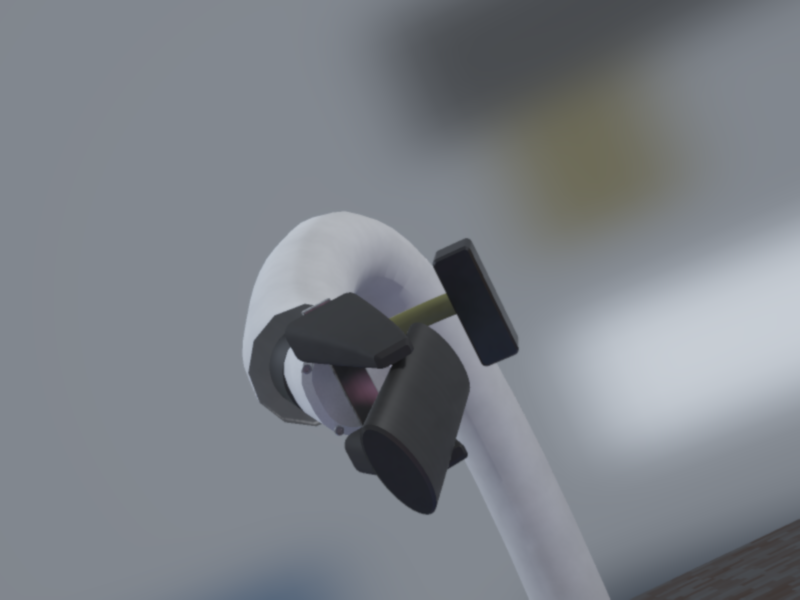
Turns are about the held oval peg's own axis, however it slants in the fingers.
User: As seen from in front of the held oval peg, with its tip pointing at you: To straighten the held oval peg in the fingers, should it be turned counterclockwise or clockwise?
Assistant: Clockwise

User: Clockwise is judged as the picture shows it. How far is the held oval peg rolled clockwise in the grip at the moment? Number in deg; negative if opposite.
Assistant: -7

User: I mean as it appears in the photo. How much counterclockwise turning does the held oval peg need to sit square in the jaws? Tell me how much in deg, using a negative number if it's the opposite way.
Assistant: -7

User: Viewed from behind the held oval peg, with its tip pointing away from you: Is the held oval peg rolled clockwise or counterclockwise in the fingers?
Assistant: Clockwise

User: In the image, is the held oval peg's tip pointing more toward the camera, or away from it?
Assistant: Toward
